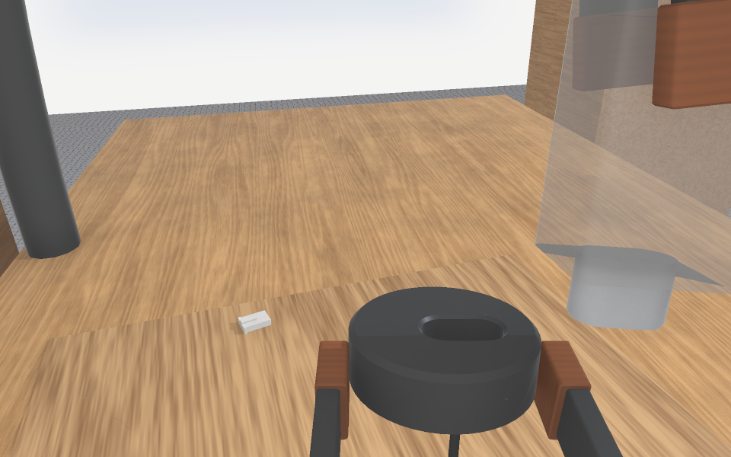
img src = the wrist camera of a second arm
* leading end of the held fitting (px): (614, 318)
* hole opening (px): (462, 327)
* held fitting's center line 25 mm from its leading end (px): (632, 223)
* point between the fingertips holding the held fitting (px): (657, 92)
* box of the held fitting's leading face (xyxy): [568, 307, 661, 330]
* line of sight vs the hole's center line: 62°
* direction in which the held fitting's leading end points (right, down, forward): [-0.07, 0.97, 0.25]
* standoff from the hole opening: 13 mm
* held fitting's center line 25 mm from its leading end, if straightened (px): (629, 225)
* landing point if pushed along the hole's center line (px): (606, 363)
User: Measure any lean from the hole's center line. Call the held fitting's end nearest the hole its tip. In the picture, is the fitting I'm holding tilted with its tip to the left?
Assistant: Yes
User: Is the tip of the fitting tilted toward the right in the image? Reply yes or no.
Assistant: no
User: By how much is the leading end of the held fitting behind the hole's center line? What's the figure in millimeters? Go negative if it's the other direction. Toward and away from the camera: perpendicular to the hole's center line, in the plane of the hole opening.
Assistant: -7
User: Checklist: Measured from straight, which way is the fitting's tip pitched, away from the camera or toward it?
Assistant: The tip is pitched 5° toward the camera.
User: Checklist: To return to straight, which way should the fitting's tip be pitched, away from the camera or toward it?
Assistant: The tip should be pitched 5° away from the camera.
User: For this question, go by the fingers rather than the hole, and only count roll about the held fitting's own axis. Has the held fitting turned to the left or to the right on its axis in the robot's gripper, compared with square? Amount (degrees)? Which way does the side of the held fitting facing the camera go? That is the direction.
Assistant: 0°
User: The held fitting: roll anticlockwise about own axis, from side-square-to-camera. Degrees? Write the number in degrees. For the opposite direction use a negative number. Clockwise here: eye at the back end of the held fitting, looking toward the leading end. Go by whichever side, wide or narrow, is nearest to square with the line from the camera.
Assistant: 28
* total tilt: 6°
